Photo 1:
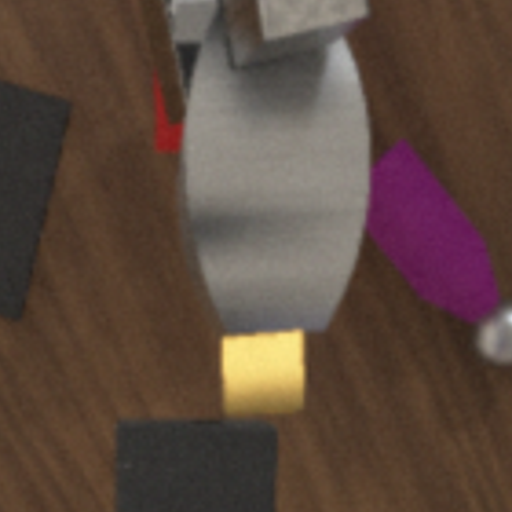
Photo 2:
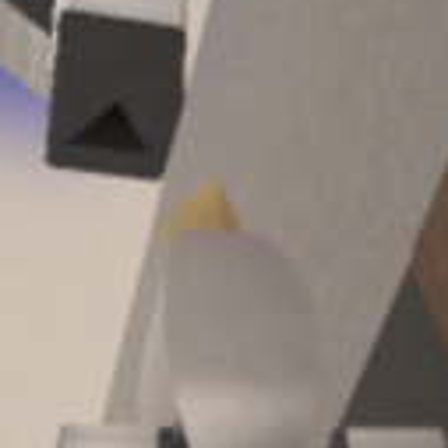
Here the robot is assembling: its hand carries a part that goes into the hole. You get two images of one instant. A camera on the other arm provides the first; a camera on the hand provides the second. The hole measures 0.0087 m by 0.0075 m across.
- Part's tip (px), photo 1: [273, 412]
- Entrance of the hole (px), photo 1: [193, 421]
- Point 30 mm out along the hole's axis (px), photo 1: [201, 51]
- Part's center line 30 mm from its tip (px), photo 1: [265, 87]
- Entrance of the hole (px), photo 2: [111, 134]
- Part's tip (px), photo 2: [207, 202]
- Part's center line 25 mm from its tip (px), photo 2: [226, 404]
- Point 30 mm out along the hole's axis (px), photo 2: [99, 402]
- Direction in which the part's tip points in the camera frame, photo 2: [-0.07, -0.92, 0.39]
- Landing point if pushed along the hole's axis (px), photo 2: [207, 199]
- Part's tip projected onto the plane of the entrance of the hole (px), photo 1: [272, 416]
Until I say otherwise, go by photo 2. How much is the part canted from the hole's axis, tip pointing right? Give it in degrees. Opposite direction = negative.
-5
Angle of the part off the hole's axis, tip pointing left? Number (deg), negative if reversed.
5
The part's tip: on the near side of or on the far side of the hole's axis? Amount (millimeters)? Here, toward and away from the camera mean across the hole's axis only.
Far side, 10.2 mm
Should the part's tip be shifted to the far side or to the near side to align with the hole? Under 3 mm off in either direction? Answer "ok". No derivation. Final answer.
Near side
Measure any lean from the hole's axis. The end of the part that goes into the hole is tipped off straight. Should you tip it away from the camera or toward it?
toward
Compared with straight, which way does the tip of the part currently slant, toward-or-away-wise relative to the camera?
Away from the camera
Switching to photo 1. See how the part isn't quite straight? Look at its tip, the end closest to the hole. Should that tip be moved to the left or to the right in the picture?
Left
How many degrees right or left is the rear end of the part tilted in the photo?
4° left.
